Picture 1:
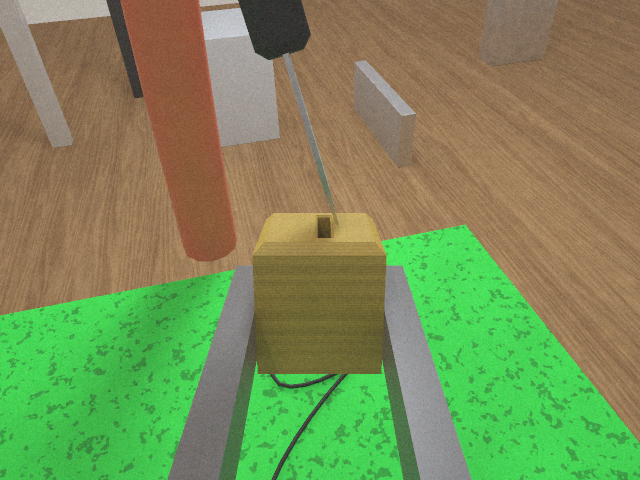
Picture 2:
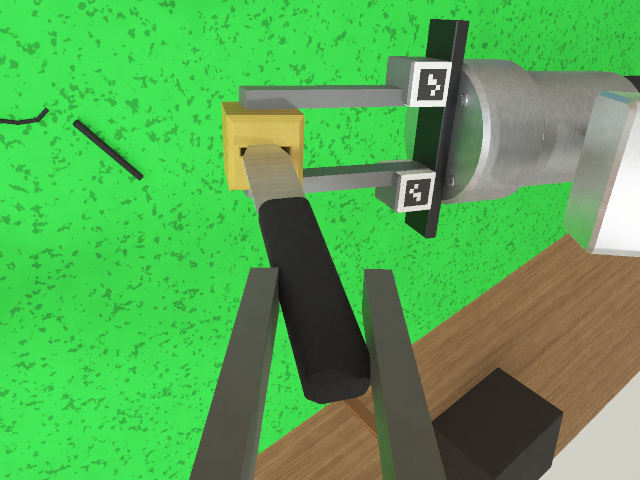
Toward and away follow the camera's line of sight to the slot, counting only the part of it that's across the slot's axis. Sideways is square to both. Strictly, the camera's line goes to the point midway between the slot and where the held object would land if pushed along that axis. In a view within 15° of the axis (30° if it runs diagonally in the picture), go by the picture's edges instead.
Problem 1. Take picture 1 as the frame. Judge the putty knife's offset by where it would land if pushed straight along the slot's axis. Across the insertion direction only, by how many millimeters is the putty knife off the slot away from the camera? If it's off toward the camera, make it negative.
+1.6 mm
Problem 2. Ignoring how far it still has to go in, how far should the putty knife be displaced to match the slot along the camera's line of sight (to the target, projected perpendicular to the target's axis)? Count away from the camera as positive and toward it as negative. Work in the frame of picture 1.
-1.6 mm
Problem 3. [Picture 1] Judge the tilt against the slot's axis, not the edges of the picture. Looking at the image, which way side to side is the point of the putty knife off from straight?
Right
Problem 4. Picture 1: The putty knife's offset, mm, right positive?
2.7 mm
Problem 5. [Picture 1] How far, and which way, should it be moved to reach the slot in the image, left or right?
2.7 mm left
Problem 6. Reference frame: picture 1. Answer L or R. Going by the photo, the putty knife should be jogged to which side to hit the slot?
L
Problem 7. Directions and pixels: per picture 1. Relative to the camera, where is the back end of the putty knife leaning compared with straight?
Toward the camera
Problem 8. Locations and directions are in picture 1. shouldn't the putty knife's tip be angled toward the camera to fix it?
yes
